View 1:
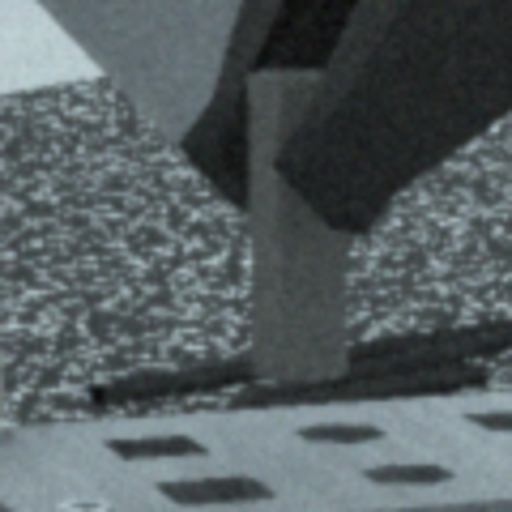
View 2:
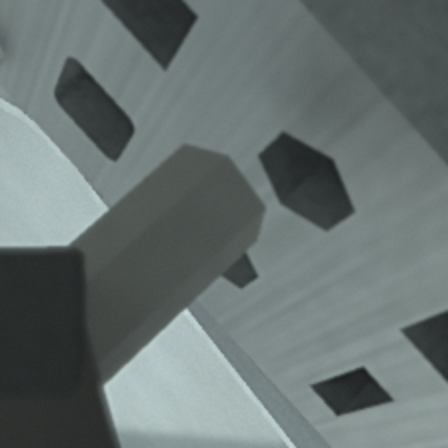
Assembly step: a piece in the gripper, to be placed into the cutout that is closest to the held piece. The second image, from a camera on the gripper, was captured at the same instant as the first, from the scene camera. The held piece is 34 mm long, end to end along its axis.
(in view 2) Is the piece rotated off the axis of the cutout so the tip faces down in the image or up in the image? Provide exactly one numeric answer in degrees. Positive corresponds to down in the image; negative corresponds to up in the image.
0
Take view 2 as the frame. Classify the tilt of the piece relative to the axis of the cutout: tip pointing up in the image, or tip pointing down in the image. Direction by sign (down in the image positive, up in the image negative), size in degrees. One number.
0
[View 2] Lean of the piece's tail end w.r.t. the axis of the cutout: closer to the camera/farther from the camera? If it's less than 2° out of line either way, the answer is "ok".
ok
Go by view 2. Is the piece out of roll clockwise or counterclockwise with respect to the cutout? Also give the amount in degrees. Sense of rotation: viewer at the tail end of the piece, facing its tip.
Counterclockwise, 19°
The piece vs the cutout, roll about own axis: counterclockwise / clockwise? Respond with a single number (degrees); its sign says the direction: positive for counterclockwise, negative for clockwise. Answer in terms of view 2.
19
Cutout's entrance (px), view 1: [340, 433]
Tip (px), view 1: [301, 372]
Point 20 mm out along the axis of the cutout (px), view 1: [339, 260]
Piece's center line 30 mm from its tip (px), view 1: [297, 106]
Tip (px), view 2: [221, 192]
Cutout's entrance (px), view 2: [305, 182]
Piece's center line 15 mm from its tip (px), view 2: [100, 302]
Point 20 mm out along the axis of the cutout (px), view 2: [152, 326]
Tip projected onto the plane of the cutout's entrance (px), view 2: [275, 143]
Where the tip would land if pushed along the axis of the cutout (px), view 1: [301, 435]
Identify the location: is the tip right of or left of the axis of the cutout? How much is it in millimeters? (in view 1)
Left, 4.4 mm
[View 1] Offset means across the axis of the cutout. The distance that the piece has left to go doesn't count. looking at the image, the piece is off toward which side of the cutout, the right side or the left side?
the left side
